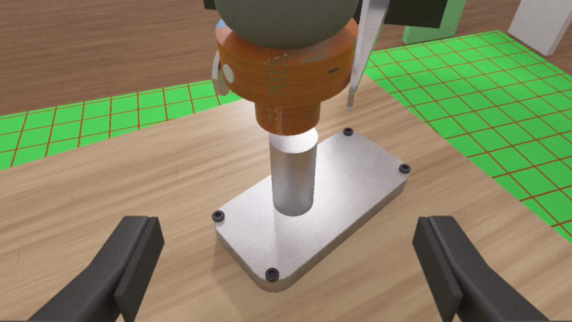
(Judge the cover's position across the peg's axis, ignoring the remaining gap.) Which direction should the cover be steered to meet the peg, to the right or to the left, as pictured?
It should be steered to the right.
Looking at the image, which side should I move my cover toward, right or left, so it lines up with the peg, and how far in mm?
Right, 2.4 mm
